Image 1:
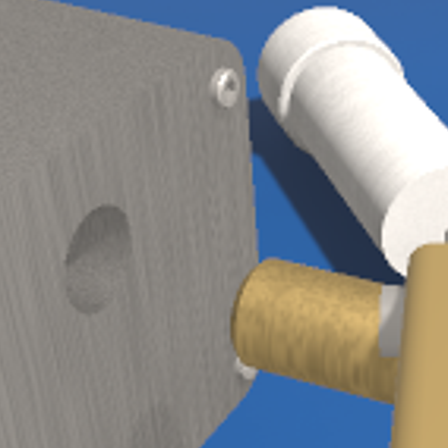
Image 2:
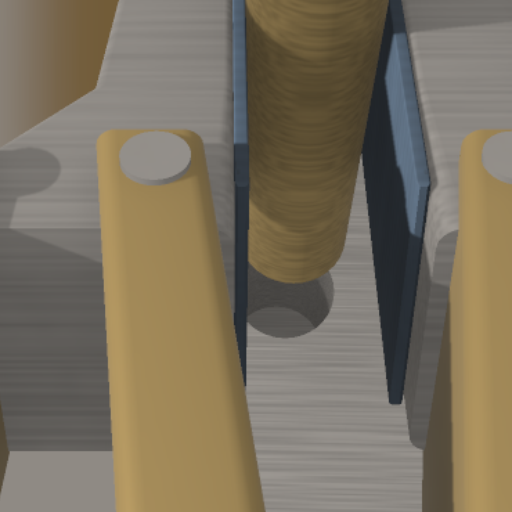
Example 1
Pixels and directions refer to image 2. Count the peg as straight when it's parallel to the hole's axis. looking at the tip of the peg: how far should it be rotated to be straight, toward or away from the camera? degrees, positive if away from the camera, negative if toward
+2°
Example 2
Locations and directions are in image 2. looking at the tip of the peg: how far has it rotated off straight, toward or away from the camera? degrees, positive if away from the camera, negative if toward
-2°
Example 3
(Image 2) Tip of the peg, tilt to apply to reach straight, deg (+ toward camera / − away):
-2°
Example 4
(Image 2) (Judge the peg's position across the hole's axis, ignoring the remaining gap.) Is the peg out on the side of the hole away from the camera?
No
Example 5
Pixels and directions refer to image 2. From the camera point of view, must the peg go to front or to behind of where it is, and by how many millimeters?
To behind, 1.0 mm
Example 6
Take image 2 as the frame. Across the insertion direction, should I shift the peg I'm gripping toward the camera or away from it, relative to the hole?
I should shift it away from the camera.
